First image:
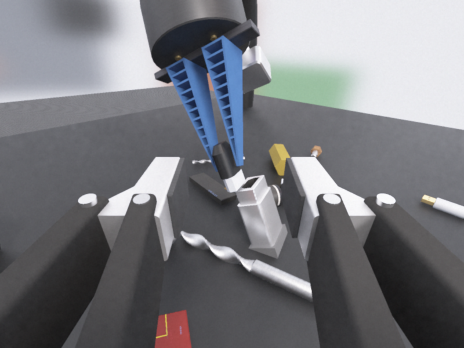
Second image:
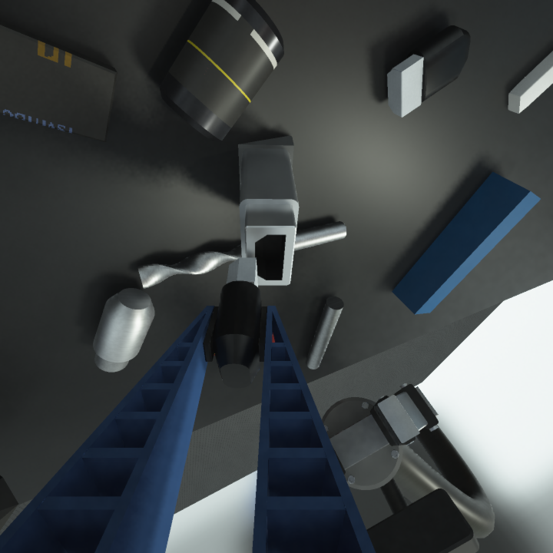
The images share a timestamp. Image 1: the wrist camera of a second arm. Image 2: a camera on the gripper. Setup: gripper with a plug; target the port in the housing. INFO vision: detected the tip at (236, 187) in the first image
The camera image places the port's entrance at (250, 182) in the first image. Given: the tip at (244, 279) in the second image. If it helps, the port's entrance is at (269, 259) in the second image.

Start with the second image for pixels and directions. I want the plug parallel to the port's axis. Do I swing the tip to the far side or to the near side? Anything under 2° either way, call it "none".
none

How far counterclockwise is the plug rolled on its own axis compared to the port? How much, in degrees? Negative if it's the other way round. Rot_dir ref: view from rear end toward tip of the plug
3

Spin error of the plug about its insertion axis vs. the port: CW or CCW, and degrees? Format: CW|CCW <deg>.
CCW 3

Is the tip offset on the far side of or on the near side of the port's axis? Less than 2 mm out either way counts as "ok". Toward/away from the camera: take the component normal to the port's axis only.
Far side

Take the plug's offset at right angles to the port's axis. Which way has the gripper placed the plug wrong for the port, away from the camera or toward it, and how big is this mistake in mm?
Away from the camera, 8 mm.

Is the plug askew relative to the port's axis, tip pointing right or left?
Right
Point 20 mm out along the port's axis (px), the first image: (242, 159)
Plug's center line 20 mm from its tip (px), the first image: (227, 164)
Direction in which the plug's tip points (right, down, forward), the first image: [0.34, 0.91, 0.23]
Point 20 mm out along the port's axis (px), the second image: (272, 305)
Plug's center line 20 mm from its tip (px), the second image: (240, 325)
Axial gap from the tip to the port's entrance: 1 mm
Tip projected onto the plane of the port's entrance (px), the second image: (244, 276)
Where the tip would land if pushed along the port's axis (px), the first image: (236, 188)

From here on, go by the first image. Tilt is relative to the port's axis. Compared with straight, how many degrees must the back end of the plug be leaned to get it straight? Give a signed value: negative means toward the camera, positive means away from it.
-2°

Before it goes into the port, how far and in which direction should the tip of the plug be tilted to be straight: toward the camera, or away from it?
2° away from the camera
